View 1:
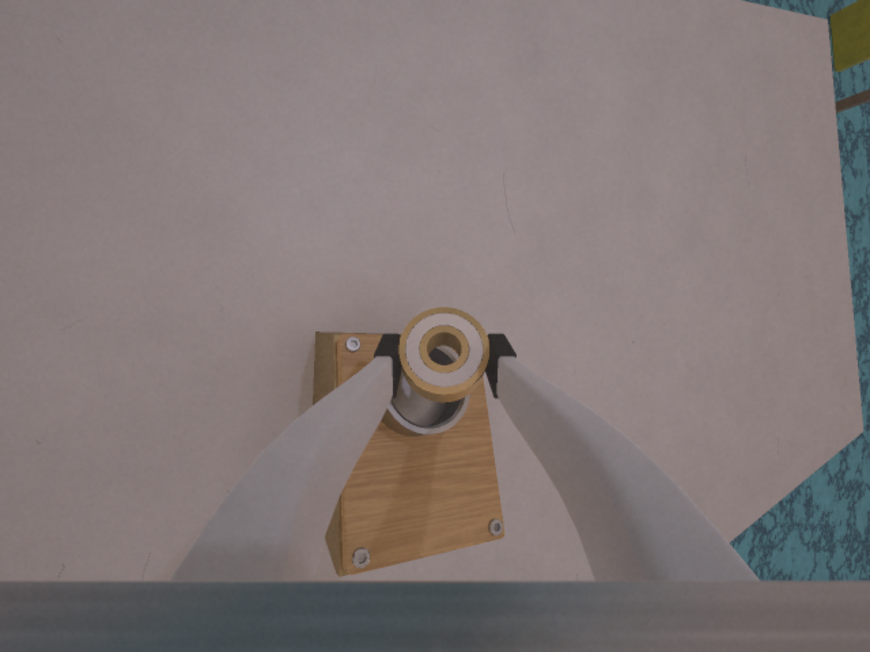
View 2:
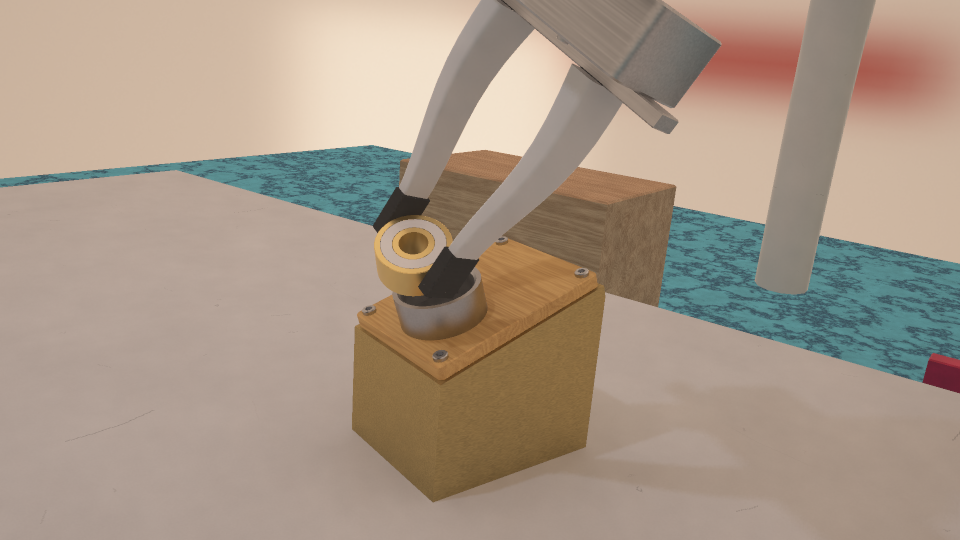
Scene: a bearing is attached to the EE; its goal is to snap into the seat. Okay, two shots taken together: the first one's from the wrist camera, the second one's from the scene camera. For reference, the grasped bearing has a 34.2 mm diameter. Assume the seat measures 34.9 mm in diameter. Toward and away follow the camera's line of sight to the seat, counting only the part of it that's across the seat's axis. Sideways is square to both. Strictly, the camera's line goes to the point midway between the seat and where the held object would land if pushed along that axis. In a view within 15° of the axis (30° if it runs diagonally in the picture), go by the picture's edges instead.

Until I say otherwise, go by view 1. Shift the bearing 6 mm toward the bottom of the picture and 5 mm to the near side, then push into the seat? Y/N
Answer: No. Swing the bearing's rear end 13° toward the bottom of the picture and 21° to the far side, pivoting on its leading end. Then make that move, and slide it straight in.

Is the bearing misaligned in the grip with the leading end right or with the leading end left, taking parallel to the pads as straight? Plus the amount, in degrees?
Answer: 0°
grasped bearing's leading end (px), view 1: [443, 360]
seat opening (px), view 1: [428, 383]
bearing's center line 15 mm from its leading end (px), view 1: [444, 349]
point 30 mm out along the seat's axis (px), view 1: [461, 369]
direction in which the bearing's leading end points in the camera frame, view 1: [0.00, 0.37, 0.93]
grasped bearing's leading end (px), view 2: [415, 266]
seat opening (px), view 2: [436, 284]
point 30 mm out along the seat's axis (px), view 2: [422, 226]
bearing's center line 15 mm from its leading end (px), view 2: [413, 244]
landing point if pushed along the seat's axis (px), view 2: [421, 289]
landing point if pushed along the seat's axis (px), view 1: [430, 367]

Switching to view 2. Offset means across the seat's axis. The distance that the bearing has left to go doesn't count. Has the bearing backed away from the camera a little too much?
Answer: No

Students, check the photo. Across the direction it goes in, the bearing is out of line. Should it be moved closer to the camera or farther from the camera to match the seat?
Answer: Farther
